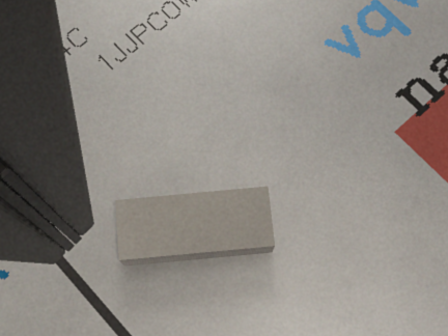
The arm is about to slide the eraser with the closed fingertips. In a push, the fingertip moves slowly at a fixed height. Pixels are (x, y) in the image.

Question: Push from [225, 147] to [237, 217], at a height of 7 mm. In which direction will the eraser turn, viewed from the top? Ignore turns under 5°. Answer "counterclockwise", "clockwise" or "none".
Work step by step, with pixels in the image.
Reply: In the image, it goes mostly down.
The center of mass is at [195, 226].
The push's line passes right of the center of mass.
Pushing down, right of the center of mass, turns it clockwise.
Answer: clockwise
